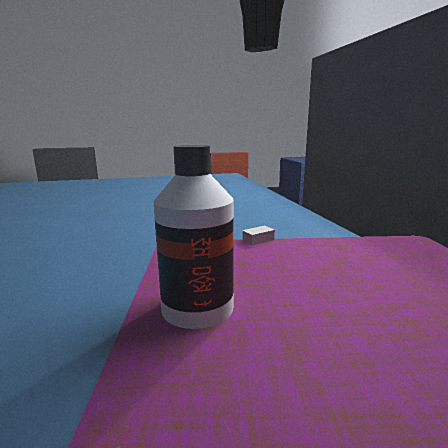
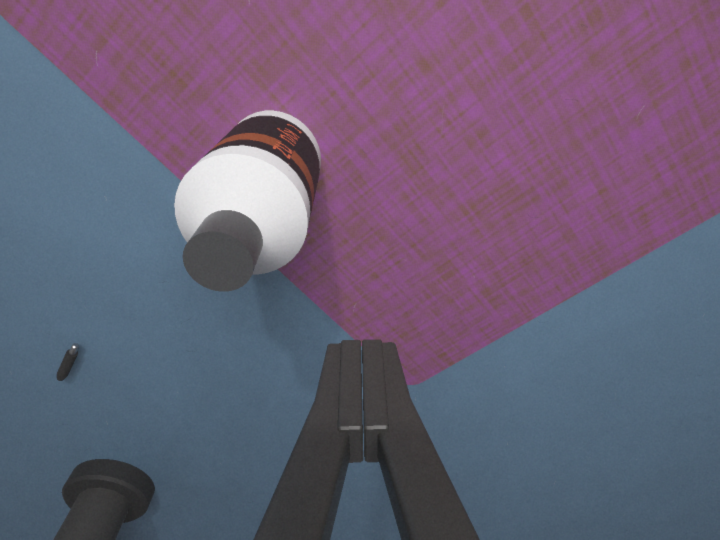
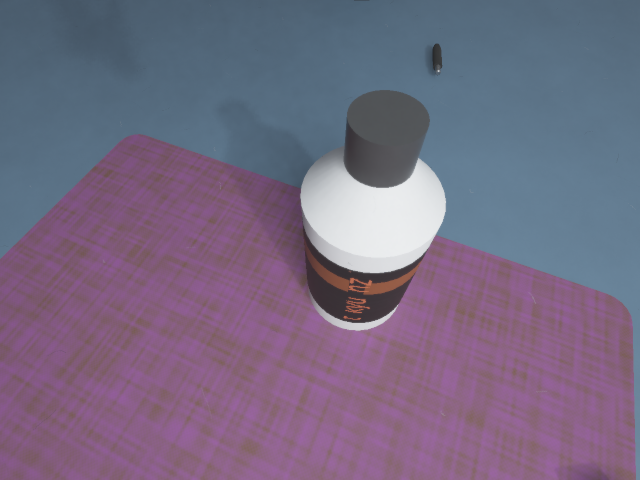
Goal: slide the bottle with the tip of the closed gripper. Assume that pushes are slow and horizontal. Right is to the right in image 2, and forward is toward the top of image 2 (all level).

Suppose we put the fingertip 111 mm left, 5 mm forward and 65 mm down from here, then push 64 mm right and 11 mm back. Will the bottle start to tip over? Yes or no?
Yes
